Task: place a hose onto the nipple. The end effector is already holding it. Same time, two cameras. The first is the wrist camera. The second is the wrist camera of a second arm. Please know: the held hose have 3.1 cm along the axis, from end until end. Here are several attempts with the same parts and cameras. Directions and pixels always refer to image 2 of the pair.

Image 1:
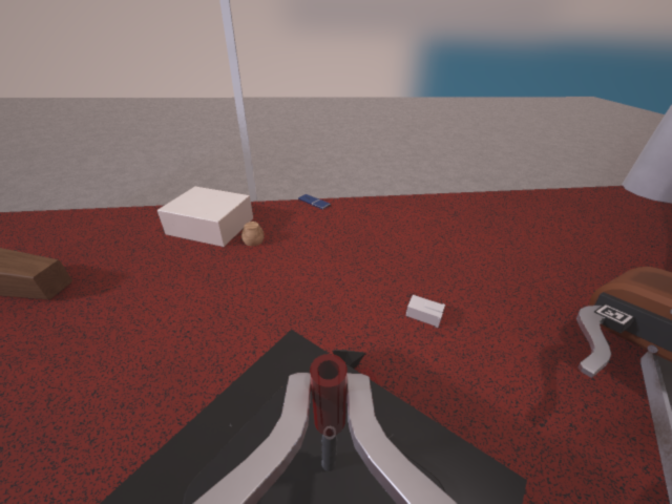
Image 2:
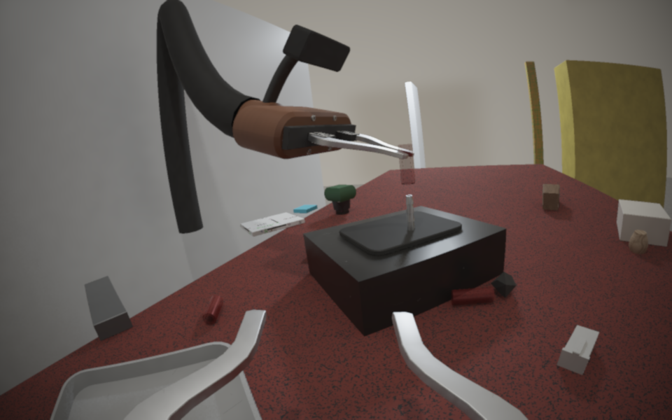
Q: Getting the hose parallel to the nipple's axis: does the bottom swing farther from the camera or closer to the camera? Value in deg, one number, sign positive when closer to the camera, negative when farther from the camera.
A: -1
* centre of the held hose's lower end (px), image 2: [408, 183]
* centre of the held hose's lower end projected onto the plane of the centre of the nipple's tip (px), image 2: [409, 195]

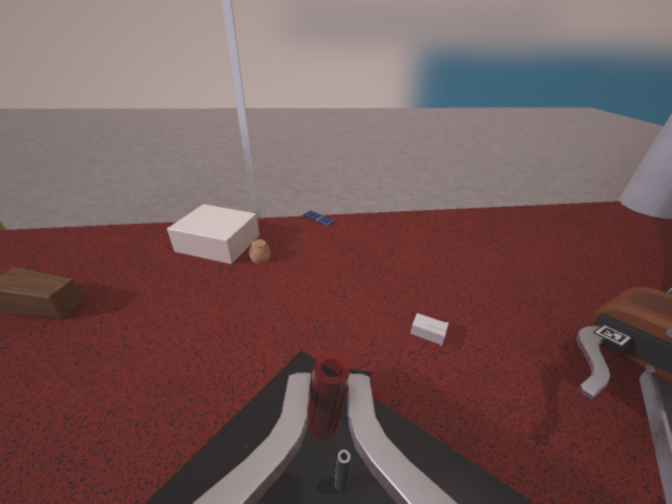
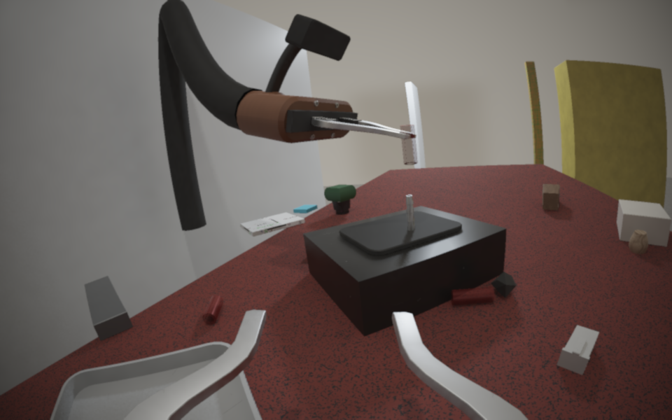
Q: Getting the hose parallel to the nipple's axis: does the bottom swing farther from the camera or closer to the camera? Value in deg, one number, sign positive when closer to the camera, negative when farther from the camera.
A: 7
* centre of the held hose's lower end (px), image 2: [410, 163]
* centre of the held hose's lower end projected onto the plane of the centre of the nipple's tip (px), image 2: [413, 193]

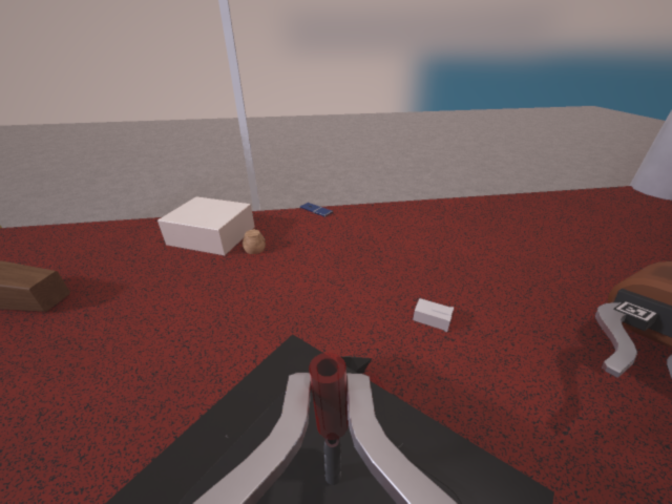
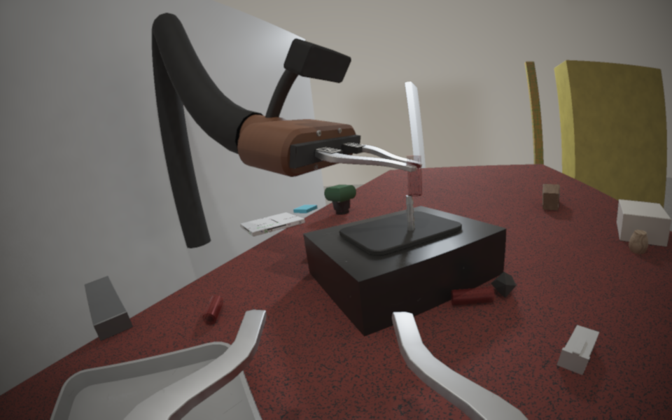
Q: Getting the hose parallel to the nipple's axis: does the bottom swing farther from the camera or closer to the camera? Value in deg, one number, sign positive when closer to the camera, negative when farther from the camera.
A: -2
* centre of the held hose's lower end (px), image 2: [415, 195]
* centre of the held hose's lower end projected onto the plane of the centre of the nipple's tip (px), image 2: [415, 195]

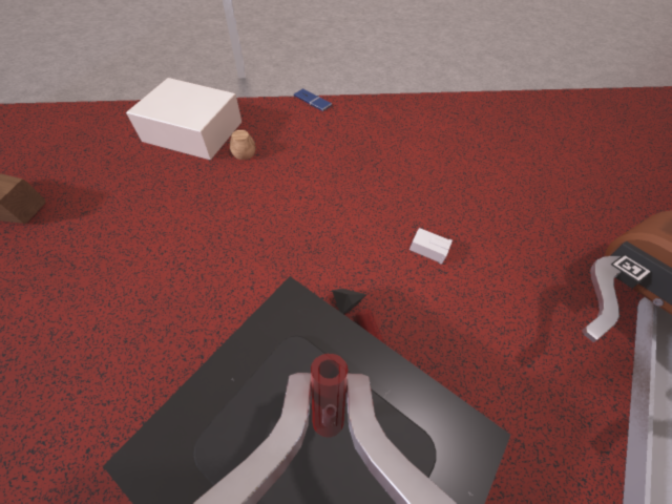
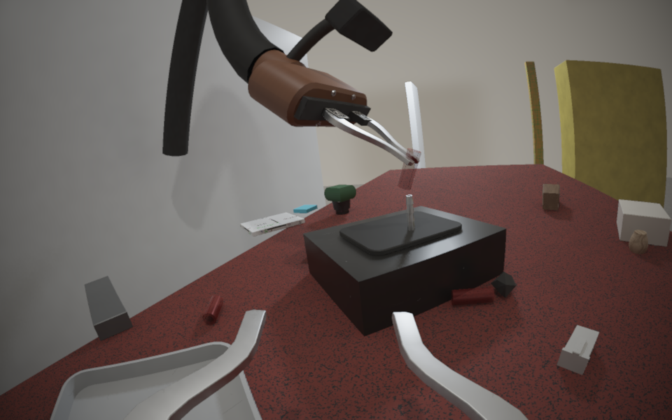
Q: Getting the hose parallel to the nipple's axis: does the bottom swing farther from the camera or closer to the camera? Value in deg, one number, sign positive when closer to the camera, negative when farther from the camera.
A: 6
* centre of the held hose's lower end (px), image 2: [403, 187]
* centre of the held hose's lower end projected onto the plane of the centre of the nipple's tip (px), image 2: [404, 195]

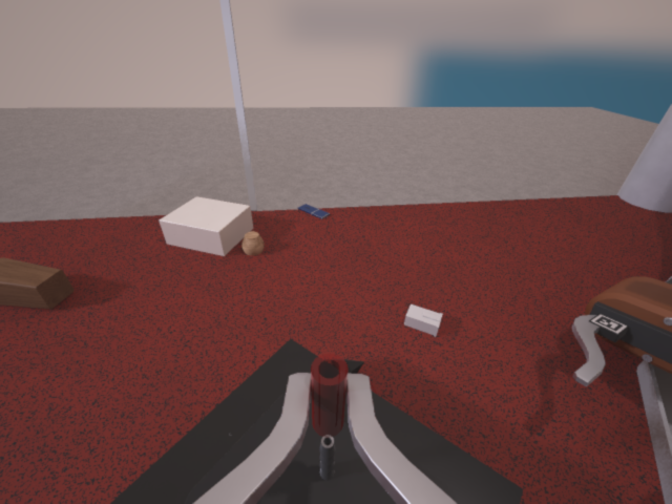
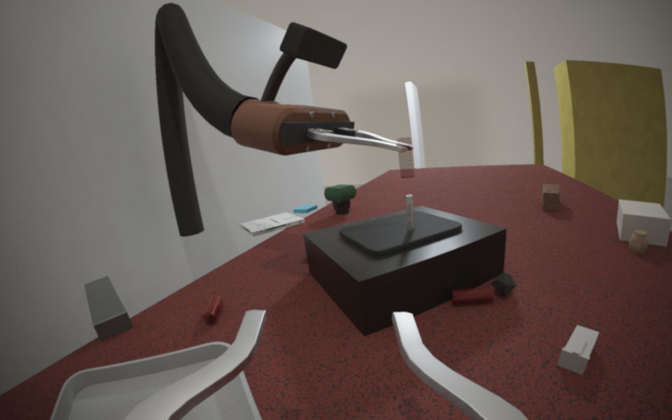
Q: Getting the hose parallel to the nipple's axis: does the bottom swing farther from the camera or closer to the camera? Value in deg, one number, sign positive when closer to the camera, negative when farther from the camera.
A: 0
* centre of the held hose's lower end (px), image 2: [407, 177]
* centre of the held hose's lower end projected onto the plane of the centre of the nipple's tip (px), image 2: [409, 195]

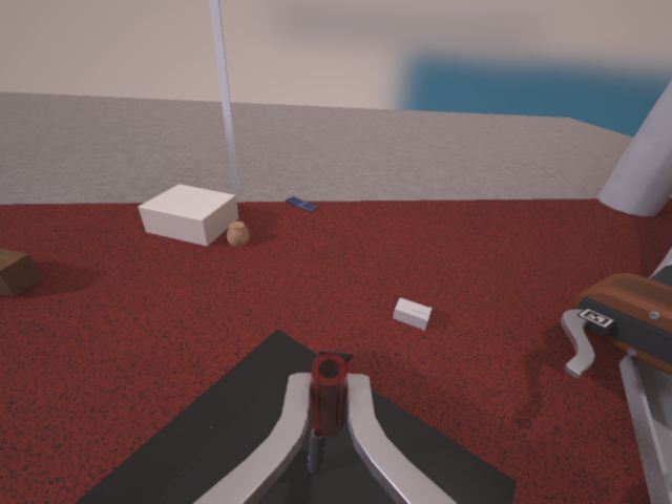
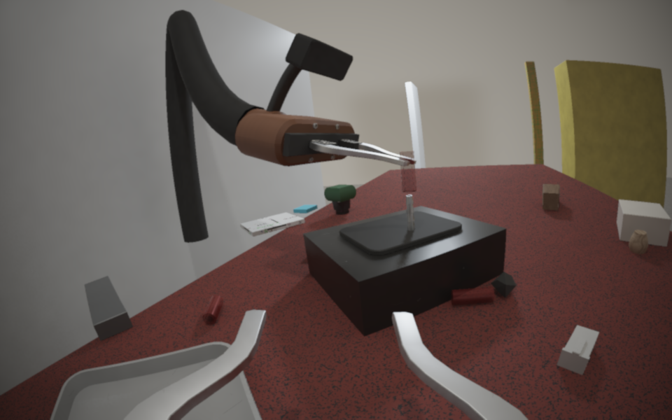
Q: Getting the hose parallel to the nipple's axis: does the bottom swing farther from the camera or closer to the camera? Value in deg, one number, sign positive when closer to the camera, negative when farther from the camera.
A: -3
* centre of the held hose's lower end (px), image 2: [409, 191]
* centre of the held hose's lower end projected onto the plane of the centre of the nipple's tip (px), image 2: [409, 196]
